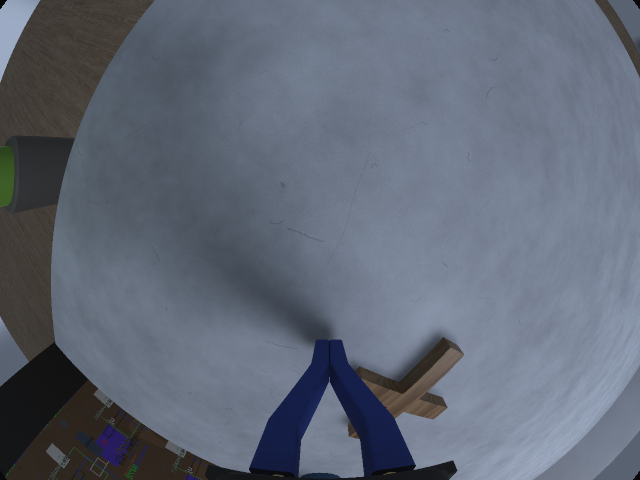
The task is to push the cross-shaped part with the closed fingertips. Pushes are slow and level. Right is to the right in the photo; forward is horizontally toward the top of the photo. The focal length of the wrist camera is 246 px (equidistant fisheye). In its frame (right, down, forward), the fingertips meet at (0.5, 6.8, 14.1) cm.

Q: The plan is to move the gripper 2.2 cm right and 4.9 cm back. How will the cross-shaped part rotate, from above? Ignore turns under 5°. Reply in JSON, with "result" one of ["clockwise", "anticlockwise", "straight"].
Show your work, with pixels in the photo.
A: The push goes from (328, 350) to (357, 398).
In the photo, it goes mostly down.
The center of mass is at (401, 397).
The push's line passes left of the center of mass.
Pushing down, left of the center of mass, turns it counterclockwise.
Answer: {"result": "anticlockwise"}

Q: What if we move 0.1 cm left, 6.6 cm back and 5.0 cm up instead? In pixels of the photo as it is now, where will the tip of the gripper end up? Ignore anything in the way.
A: (326, 467)

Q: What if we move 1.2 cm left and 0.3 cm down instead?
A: (309, 347)
